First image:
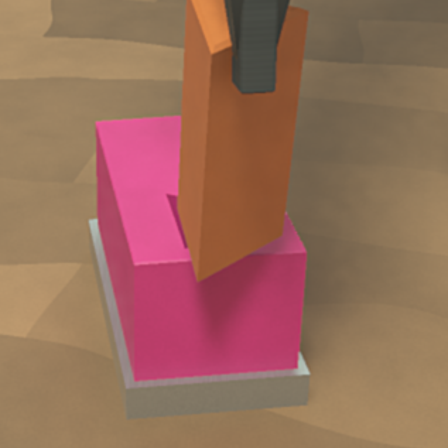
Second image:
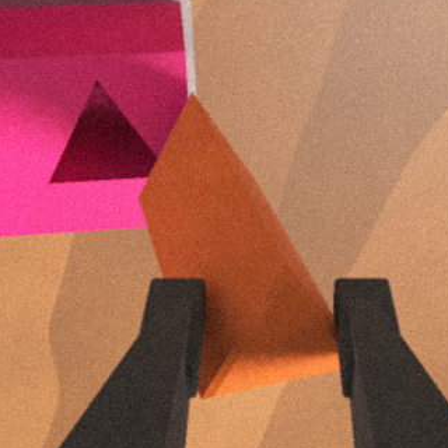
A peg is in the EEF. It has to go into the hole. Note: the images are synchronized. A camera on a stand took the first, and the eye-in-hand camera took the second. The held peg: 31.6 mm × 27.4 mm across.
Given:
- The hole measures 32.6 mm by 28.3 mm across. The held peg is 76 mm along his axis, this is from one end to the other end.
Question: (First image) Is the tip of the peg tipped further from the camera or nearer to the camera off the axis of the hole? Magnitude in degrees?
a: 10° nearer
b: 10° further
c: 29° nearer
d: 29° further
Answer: b
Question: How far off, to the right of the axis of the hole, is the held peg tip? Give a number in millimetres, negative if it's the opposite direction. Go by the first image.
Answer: +4.0
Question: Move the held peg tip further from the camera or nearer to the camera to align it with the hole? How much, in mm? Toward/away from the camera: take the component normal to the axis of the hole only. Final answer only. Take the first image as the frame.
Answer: 22.4 mm further
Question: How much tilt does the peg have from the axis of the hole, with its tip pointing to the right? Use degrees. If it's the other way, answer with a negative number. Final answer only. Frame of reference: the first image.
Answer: -1
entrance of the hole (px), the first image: [205, 217]
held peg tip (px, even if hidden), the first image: [218, 244]
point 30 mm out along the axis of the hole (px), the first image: [208, 129]
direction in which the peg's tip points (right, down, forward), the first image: [0.04, 0.80, 0.60]
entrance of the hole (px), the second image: [106, 148]
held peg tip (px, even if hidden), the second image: [195, 155]
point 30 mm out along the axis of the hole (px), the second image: [99, 207]
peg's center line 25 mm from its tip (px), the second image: [218, 204]
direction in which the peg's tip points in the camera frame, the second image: [-0.29, -0.54, 0.79]
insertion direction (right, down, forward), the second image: [-0.13, -0.55, 0.82]
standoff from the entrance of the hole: 5.0 mm
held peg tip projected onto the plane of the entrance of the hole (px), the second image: [194, 147]
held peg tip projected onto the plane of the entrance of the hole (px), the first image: [218, 258]
